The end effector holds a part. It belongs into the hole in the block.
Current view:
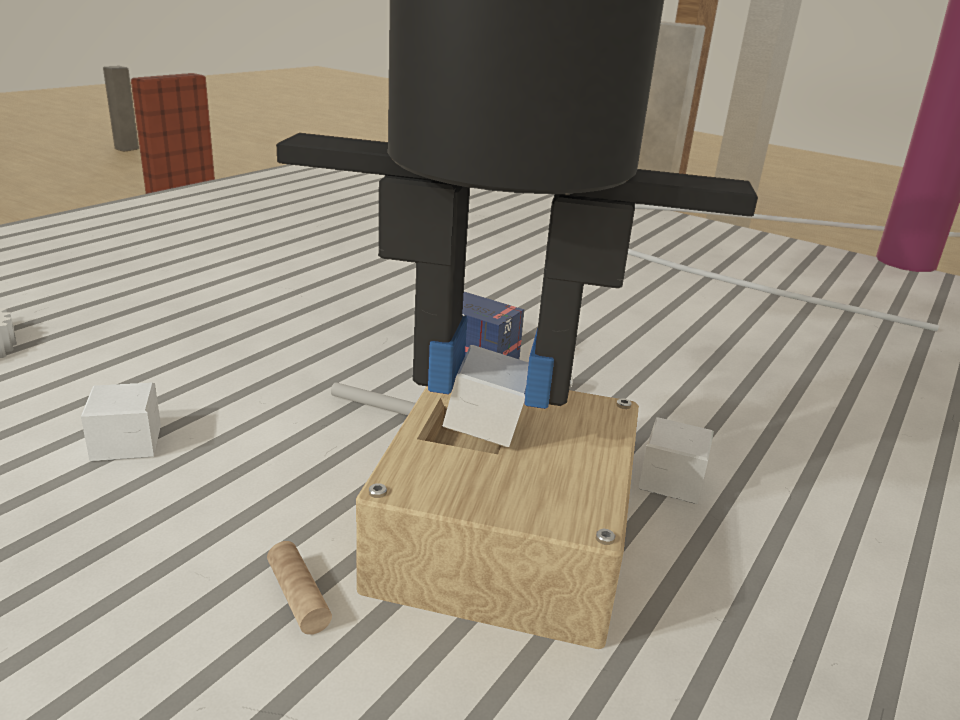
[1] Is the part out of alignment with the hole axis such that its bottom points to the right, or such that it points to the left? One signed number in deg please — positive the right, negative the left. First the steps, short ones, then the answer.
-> Bottom at (481, 420)
20 mm back along its center line: (496, 371)
If it were straight, that would be at (485, 368)
The difference has a component of 11.2 px to the right
At about 3.07 px/mm, that's 11.2 / 3.07 = 3.6 mm
Its top leans asin(3.6 / 20) = 10° that way, so its bottom points to the left
Answer: -10
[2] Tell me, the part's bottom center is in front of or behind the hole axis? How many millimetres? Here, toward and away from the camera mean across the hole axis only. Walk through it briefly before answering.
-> Bottom at (481, 420), hole at (469, 424)
Gap along the axis ≈ 3.6 mm
Pushed straight in, it lands at (480, 429)
Its miss has a component of 4.1 px toward the viewer
Scale that way ≈ 1.56 px/mm
Offset = 4.1 / 1.56 = 2.6 mm
Answer: 2.6 mm in front
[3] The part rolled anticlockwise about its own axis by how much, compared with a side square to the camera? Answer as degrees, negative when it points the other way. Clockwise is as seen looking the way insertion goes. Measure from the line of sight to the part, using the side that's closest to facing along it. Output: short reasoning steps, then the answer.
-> Across its bottom, its midline runs from (451, 411) to (510, 430)
Square to the camera, that would run from (451, 411) to (511, 429)
So it's rolled about 1° clockwise
Answer: -1
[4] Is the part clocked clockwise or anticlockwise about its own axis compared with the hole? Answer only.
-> Anticlockwise
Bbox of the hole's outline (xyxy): [424, 401, 512, 450]
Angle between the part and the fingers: 11°
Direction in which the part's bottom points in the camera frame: [-0.25, 0.85, 0.47]
